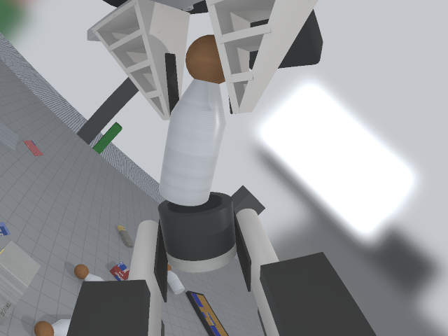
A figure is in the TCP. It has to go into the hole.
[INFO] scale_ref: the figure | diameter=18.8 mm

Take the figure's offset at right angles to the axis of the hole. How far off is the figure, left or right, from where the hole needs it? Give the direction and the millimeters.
3.8 mm left

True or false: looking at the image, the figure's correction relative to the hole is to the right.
True

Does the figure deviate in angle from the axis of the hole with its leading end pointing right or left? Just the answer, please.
Left

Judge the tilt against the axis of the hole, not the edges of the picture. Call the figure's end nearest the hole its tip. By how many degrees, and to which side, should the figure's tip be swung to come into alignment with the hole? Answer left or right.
16 degrees, right

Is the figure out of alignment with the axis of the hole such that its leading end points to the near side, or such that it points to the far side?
Far side

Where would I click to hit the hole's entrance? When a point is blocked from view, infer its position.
[194, 202]

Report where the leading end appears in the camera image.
[183, 193]

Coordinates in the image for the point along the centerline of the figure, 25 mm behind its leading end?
[196, 128]

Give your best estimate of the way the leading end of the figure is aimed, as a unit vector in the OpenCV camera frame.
[-0.22, 0.92, 0.33]

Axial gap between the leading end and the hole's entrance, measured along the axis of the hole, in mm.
5.1 mm

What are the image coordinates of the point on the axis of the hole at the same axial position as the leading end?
[193, 190]

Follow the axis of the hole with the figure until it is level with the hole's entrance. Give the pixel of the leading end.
[185, 206]
